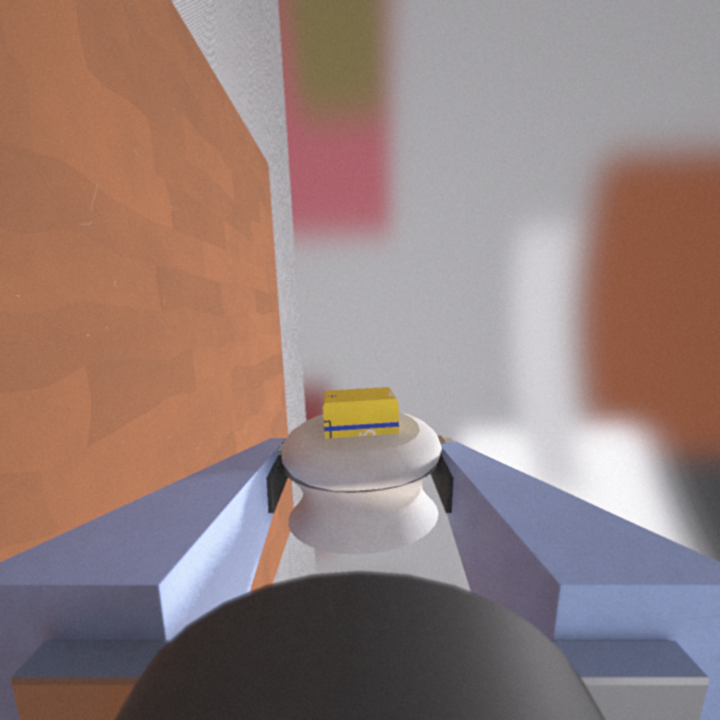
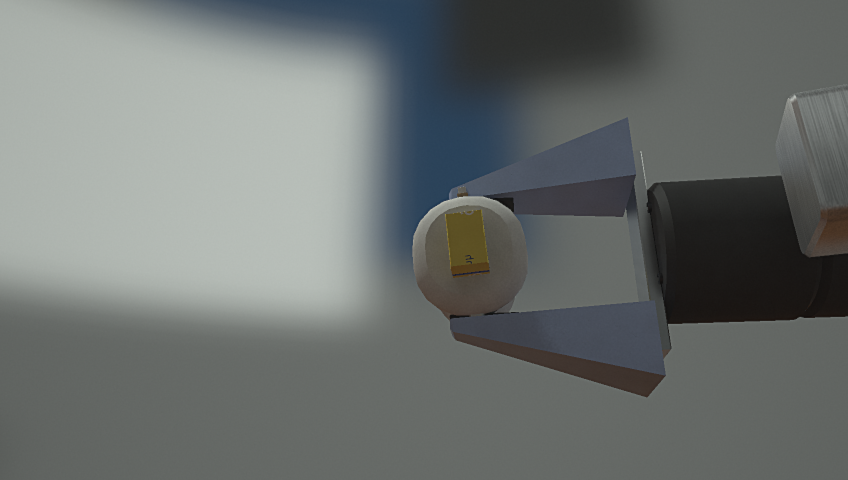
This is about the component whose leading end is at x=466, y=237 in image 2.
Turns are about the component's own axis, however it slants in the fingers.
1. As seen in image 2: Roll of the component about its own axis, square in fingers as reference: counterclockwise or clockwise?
Counterclockwise
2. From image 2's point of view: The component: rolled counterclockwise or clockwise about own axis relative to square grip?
Counterclockwise
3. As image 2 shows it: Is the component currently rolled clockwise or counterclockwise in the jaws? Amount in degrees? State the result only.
5° counterclockwise
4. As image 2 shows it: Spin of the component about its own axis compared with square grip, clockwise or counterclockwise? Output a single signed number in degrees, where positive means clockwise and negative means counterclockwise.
-5
